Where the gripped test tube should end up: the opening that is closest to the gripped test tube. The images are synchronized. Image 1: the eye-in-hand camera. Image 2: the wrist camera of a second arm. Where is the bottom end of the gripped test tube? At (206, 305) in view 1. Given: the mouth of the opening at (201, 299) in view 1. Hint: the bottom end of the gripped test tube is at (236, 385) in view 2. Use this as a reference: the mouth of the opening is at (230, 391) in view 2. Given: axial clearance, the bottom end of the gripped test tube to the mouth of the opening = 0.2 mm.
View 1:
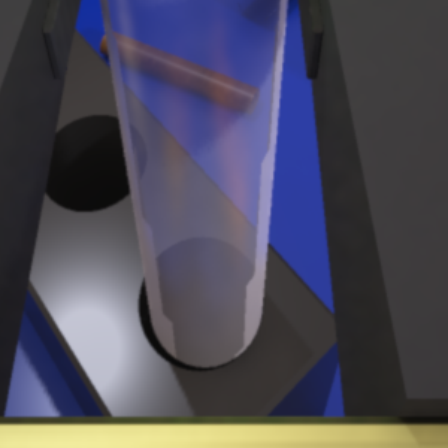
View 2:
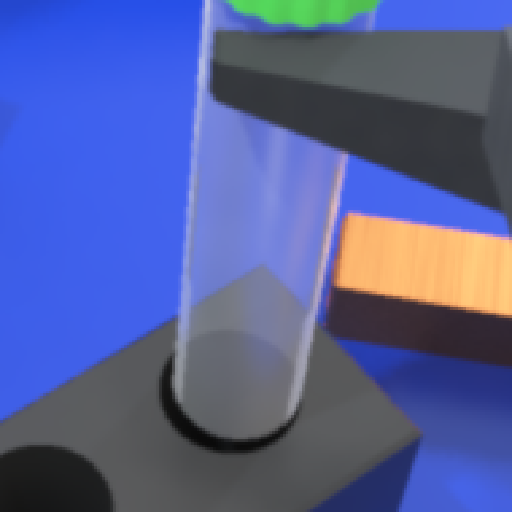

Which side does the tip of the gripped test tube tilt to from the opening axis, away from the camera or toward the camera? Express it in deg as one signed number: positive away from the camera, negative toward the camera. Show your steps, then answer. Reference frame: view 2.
If it were straight, the gripped test tube would be seen about 31° from end-on
It's seen about 31° from end-on
Its upper end leans 31 - 31 = 0°
=> 0
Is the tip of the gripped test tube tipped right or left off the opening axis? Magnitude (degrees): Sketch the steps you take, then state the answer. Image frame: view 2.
Tip at (236, 385)
50 mm back along its center line: (257, 238)
If it were straight, that would be at (257, 238)
The difference has a component of 0.0 px right
At about 5.74 px/mm, that's 0.0 / 5.74 = 0.0 mm
Its upper end leans asin(0.0 / 50) = 0° that way
=> 0°
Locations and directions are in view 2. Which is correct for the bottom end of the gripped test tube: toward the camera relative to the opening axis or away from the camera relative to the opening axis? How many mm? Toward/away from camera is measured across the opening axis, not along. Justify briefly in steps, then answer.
View 2: tip at (236, 385), opening at (230, 391)
View 1: tip at (206, 305), opening at (201, 299)
Let g be the gap along the axis, d the offset away from view 2's camera, and s the offset to the right in view 2
s ≈ 1.2 mm
In view 2 it looks 1.2 mm out along the axis: 0.51 g + 0.86 d = 1.2
In view 1 it looks 1.1 mm across the axis (right is positive): 0.99 d - 0.15 s = 1.1
Solving: g = 0.2 mm, d = 1.3 mm
=> 1.3 mm away
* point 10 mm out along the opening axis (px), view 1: (200, 279)
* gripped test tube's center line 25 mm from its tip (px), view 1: (204, 253)
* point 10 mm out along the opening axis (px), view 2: (233, 364)
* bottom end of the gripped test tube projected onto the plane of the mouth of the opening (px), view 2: (236, 386)
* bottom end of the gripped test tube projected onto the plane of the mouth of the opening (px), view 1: (206, 305)
